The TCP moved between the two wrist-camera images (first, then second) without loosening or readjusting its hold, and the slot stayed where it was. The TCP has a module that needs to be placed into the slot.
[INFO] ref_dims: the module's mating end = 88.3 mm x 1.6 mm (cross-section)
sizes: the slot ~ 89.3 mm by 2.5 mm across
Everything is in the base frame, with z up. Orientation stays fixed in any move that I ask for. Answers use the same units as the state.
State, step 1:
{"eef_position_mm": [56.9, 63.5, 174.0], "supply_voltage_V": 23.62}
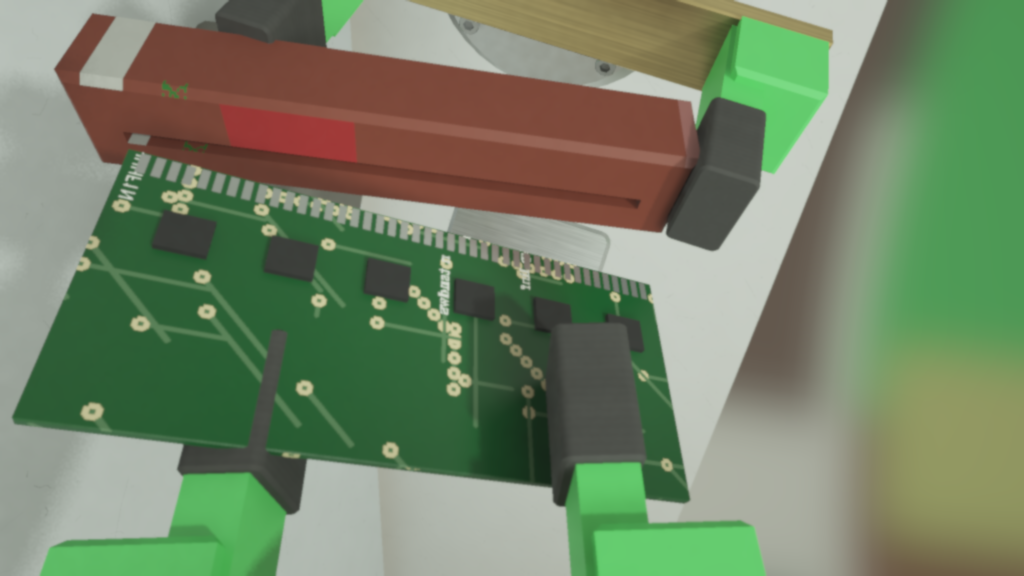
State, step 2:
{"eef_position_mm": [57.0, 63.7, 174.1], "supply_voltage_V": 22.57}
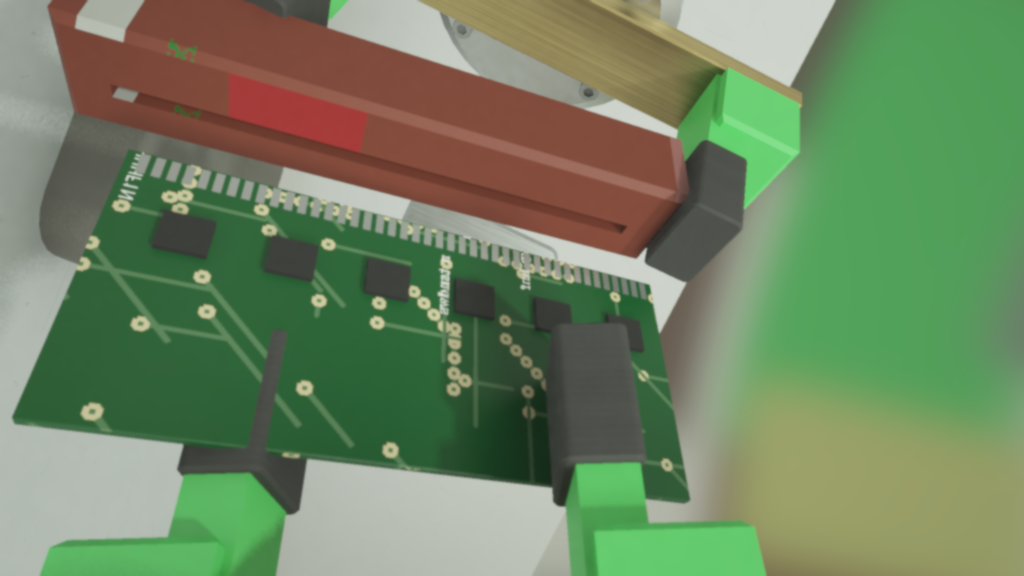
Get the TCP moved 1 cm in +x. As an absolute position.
[67.0, 63.7, 174.1]
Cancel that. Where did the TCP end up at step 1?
[56.9, 63.5, 174.0]
